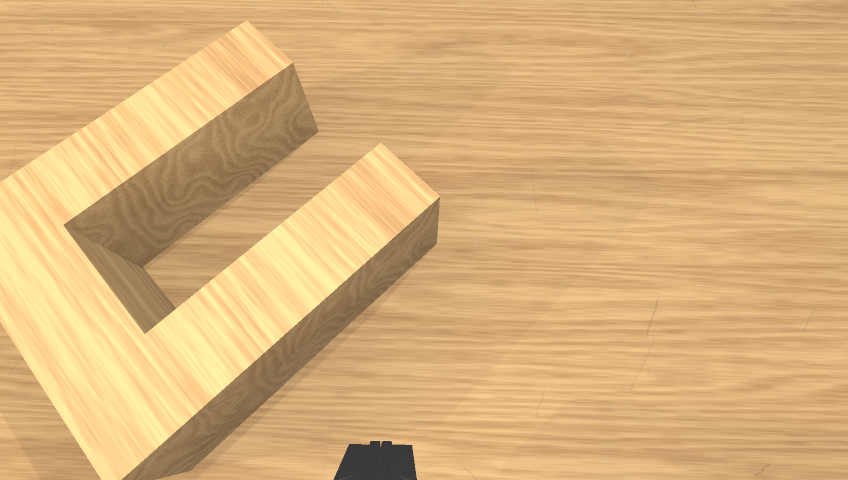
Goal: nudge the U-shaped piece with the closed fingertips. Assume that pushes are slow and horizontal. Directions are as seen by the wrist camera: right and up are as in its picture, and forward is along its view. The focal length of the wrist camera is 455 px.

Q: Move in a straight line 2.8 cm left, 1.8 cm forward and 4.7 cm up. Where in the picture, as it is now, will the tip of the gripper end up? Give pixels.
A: (286, 266)

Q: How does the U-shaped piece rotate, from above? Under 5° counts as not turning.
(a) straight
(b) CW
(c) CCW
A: c

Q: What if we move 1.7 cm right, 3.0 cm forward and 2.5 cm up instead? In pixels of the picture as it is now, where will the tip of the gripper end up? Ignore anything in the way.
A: (446, 338)

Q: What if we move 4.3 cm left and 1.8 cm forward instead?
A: (229, 438)
